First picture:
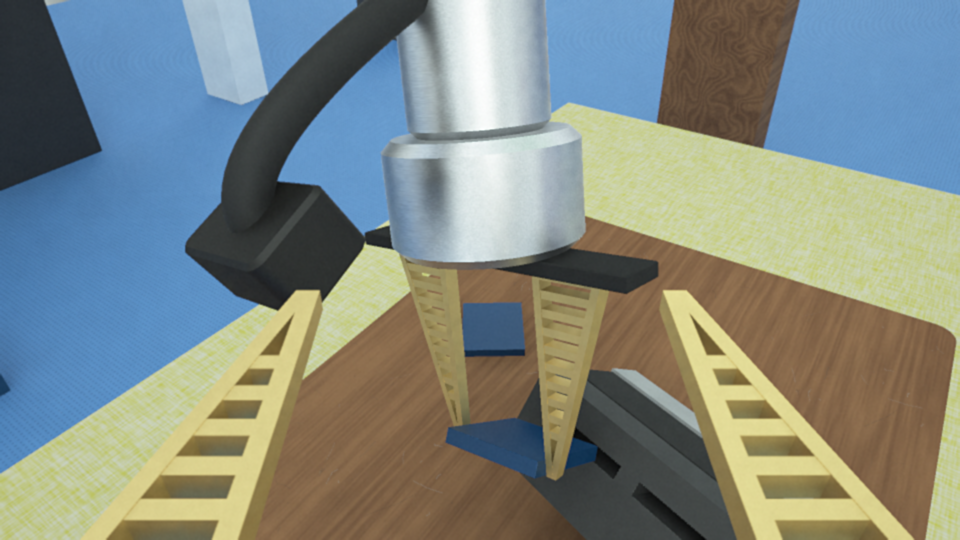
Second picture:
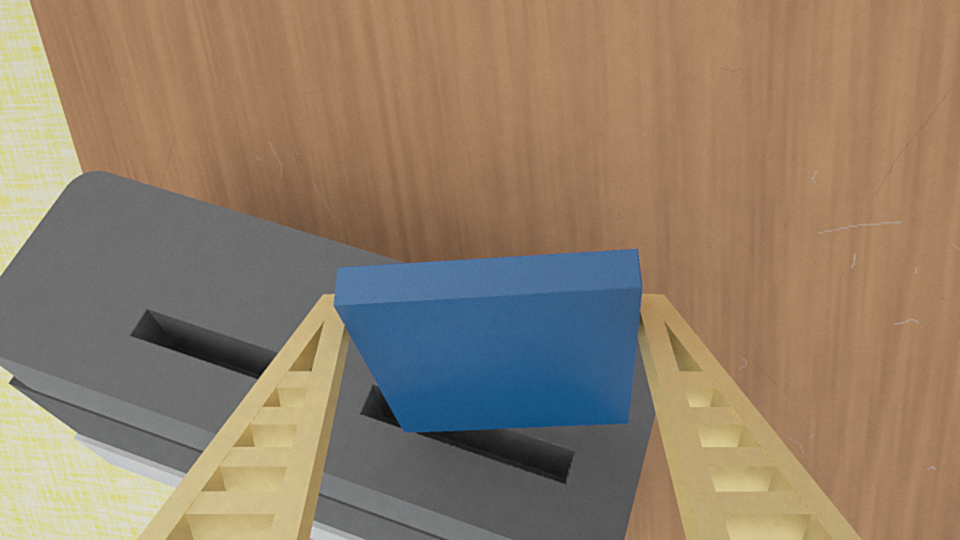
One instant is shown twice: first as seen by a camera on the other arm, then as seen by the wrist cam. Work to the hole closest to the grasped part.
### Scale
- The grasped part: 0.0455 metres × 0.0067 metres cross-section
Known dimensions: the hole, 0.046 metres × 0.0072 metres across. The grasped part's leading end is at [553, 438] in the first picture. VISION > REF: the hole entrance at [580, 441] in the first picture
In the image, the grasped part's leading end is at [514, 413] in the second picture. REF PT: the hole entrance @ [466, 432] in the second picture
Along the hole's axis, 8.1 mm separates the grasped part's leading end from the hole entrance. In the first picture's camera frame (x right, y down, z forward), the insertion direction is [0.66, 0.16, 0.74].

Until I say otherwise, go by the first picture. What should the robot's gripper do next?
Tilt the grasped part's back end 5° toward the top of the picture and 6° away from the viewer, pivoting on its leading end. Twist it 19° clockwise, as seen from its back end. Move the grasped part 2 mm toward the bottom of the picture and 10 mm toward the viewer. Then guide it straight in.
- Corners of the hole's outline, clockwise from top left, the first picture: [551, 406], [620, 466], [613, 479], [544, 418]
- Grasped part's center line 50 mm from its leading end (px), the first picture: [494, 450]
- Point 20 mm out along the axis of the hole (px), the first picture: [556, 442]
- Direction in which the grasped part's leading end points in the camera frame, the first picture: [0.58, 0.10, 0.81]
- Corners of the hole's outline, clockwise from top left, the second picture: [373, 384], [575, 451], [565, 483], [360, 413]
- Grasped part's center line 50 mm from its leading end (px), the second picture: [487, 290]
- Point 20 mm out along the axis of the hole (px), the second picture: [464, 399]
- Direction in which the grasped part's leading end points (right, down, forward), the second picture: [0.12, 0.53, 0.84]
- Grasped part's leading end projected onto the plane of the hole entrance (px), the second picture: [513, 425]
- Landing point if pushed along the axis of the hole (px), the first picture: [563, 437]
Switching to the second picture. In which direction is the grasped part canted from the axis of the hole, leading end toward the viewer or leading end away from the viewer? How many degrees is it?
Toward, 2°
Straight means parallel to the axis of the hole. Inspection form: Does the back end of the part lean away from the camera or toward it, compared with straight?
The back end leans 2° away from the camera.
